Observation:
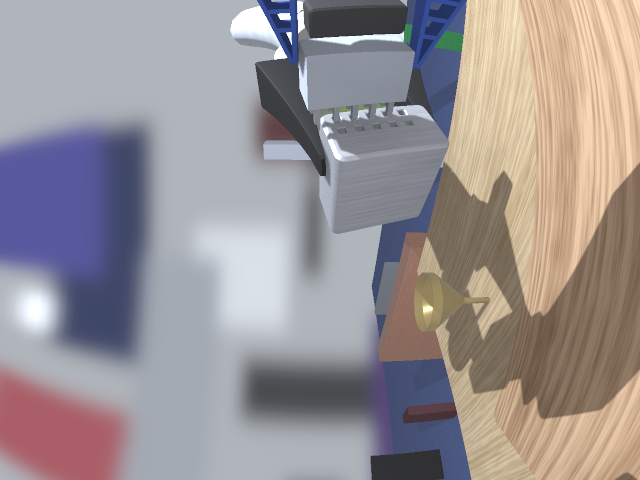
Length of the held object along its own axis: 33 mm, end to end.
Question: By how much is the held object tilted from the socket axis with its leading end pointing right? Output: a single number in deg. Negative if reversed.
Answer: 1
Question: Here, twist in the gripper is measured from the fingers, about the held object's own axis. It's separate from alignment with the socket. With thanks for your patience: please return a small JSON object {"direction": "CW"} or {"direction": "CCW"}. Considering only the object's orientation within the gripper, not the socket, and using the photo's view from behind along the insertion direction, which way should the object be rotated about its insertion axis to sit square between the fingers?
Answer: {"direction": "CW"}
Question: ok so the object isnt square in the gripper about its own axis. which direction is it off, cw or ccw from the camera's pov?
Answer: ccw
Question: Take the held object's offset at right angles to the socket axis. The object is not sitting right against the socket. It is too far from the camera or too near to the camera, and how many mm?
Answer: Too near to the camera, by 3.0 mm.
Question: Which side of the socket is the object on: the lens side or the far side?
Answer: the lens side
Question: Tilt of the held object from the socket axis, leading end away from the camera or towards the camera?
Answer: towards
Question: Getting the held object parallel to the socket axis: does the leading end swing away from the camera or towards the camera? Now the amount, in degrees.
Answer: 2° away
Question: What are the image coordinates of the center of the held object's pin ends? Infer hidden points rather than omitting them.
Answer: [351, 112]
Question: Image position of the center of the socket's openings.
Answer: [373, 120]
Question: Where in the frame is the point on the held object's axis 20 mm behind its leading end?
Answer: [354, 72]
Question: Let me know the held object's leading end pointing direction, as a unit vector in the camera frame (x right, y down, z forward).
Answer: [0.00, 0.53, 0.85]
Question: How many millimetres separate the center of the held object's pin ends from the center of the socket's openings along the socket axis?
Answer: 4.8 mm
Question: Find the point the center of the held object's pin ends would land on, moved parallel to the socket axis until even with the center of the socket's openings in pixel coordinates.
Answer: [350, 121]
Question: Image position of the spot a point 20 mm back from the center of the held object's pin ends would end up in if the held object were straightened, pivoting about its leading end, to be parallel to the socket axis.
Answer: [354, 73]
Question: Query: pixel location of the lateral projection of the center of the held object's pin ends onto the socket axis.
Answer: [375, 112]
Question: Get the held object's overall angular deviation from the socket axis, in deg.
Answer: 2
